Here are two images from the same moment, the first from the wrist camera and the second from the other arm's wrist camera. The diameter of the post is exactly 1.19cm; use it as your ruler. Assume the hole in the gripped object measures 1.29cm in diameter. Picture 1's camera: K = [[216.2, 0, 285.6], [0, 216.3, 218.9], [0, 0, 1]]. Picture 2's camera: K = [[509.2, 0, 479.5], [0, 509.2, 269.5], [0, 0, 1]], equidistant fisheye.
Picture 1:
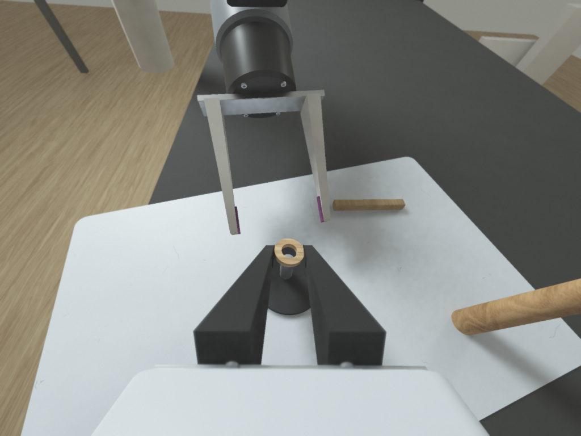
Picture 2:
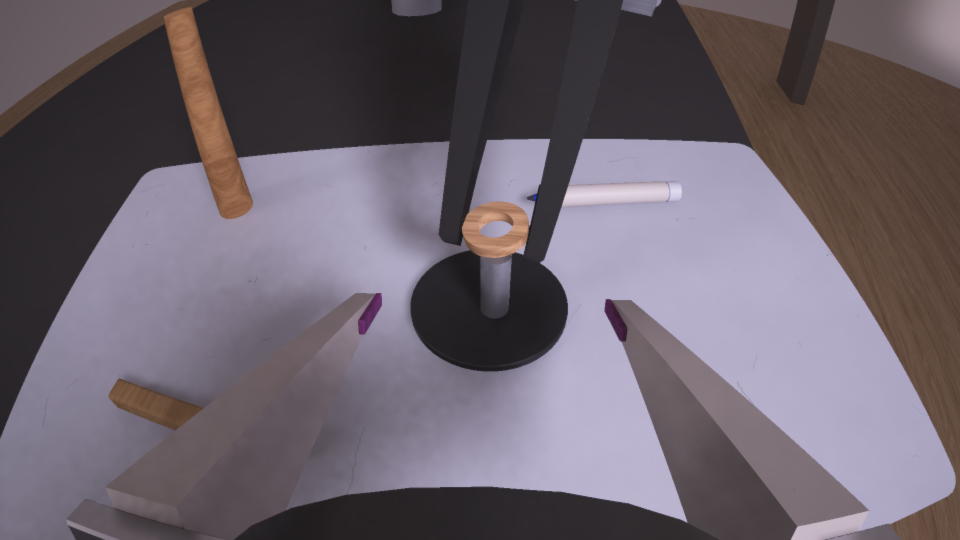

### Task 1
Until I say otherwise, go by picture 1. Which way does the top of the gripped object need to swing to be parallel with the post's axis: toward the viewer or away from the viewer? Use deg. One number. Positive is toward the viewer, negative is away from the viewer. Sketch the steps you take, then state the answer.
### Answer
If it were straight, the gripped object would be seen about 25° from end-on
It's seen about 33° from end-on
Its top leans 33 - 25 = 8° away from the viewer, so its bottom points toward the viewer
Final answer: 8
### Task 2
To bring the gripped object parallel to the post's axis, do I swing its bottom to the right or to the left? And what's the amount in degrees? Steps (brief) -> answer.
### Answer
Bottom at [288, 253]
10 mm back along its center line: [290, 246]
If it were straight, that would be at [289, 248]
The difference has a component of 1.2 px to the right
At about 1.3 px/mm, that's 1.2 / 1.3 = 0.9 mm
Its top leans asin(0.9 / 10) = 5° that way, so its bottom points to the left
Final answer: Right, 5 deg
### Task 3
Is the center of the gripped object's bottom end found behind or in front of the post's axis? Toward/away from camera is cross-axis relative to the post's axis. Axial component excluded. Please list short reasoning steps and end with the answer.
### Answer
Picture 1: bottom at [288, 253], post at [287, 260]
Picture 2: bottom at [496, 233], post at [496, 253]
Let g be the gap along the axis, d the offset away from picture 1's camera, and s the offset to the right in picture 1
s ≈ -0.4 mm
In picture 1 it looks 5.4 mm out along the axis: 0.4 g + 0.92 d = 5.4
In picture 2 it looks 7.2 mm out along the axis: 0.73 g - 0.64 d + 0.23 s = 7.2
Solving: g = 11.0 mm, d = 1.1 mm
Final answer: Behind
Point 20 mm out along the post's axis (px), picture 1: [289, 250]
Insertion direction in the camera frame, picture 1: [-0.06, 0.56, 0.83]
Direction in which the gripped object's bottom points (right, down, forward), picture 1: [-0.16, 0.65, 0.75]
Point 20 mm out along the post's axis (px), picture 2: [497, 211]
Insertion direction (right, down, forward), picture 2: [0.00, 0.71, 0.70]
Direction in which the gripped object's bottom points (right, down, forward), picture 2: [0.13, 0.64, 0.76]
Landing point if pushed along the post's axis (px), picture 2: [496, 255]
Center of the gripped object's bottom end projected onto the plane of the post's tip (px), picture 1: [287, 259]
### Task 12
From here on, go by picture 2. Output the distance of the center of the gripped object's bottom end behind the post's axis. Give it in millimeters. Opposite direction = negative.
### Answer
-1.2
